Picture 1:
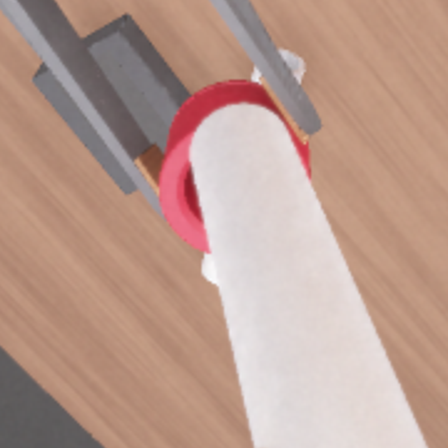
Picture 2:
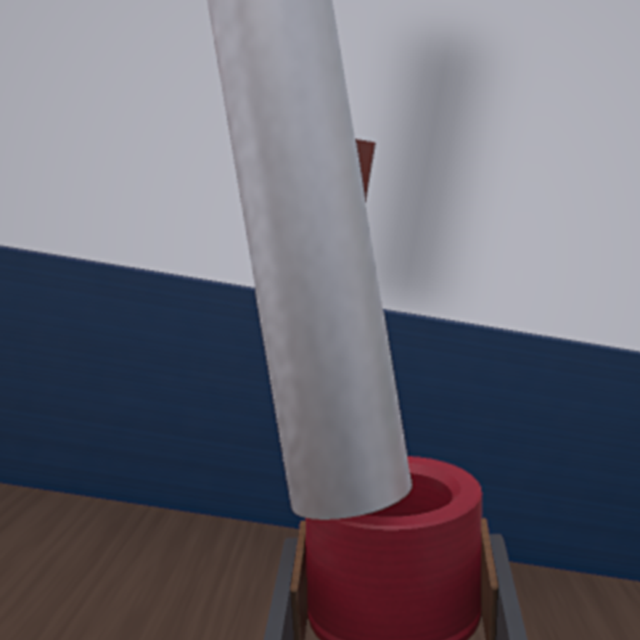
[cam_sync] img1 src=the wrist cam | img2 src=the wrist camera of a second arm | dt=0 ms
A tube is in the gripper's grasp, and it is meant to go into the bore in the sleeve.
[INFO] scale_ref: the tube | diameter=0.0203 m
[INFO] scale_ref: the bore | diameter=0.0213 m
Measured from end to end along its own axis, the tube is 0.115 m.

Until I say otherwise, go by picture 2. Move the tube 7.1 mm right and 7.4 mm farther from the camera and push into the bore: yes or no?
No. Swing the tube's tail end 8° right and 4° closer to the camera, pivoting on its tip. Then make that move, and push it straight in.
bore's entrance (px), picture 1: [235, 191]
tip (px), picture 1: [240, 150]
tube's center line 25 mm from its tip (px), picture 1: [258, 204]
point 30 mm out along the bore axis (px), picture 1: [230, 267]
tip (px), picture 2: [351, 494]
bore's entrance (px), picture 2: [392, 487]
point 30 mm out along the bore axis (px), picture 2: [390, 321]
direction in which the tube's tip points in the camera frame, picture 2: [0.16, 0.99, 0.03]
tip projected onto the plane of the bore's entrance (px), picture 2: [352, 505]
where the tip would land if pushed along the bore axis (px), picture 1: [241, 146]
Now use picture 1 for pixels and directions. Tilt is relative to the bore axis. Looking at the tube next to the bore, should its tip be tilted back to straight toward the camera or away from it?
Its tip should be tilted back toward the camera.
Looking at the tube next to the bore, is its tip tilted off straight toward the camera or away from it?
Its tip is tilted off away from the camera.
